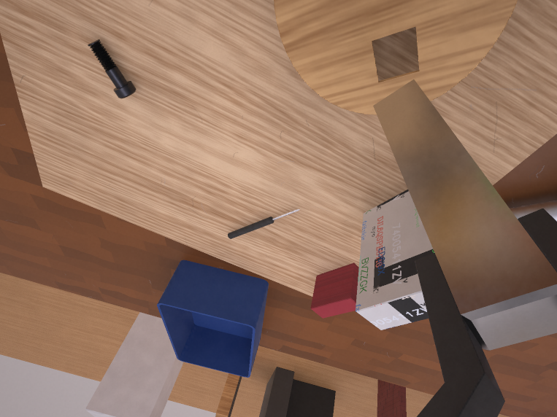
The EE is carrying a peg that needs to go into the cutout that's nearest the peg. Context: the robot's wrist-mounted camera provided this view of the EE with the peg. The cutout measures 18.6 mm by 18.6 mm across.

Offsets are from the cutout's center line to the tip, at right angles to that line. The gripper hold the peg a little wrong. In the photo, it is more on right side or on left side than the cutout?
Right side
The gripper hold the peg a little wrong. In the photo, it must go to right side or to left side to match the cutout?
Left side
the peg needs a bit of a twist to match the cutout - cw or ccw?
cw
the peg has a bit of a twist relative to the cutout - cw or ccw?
ccw
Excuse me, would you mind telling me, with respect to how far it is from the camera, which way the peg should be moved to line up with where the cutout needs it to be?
Nearer the camera
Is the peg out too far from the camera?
Yes
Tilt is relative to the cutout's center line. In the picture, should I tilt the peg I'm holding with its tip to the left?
No
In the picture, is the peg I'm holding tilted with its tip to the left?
Yes
